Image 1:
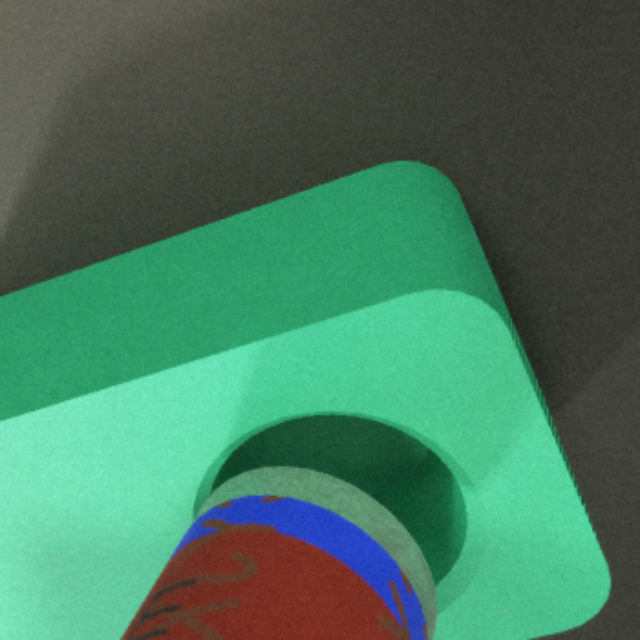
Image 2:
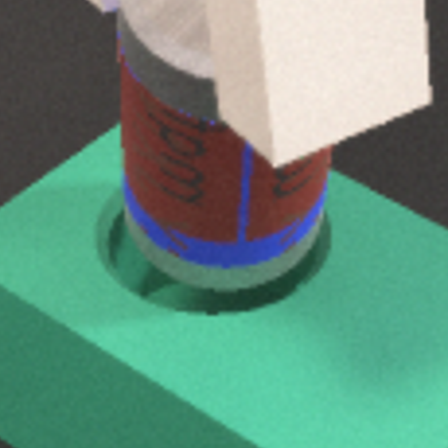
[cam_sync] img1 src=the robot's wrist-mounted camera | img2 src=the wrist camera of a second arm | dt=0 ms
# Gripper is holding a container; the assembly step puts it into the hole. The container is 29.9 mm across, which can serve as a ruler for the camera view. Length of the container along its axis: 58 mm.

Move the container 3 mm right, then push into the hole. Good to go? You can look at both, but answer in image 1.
Not yet. Swing the container's back end 16 degrees right and 9 degrees away from the camera, pivoting on its leading end. Then make that move, and push it straight in.
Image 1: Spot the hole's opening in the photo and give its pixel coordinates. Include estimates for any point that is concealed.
(336,529)
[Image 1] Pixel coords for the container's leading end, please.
(312,569)
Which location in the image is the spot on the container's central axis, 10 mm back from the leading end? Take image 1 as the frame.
(291,619)
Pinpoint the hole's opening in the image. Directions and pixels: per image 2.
(213,231)
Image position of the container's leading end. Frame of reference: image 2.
(223,208)
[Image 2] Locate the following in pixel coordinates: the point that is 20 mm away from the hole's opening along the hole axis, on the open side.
(213,130)
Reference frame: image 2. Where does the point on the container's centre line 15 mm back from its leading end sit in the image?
(226,155)
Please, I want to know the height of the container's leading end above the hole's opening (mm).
7
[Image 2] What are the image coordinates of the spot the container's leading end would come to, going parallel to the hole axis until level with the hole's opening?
(222,244)
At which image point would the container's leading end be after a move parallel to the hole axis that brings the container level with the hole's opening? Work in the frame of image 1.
(309,527)
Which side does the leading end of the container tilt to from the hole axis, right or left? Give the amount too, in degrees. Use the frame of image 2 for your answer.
1 degree left
